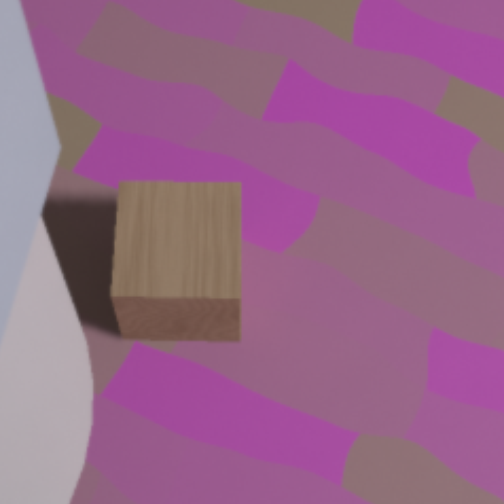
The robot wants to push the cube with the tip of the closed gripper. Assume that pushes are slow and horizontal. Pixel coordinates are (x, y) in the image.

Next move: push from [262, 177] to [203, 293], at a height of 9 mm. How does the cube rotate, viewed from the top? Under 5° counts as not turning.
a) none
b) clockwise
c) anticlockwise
b
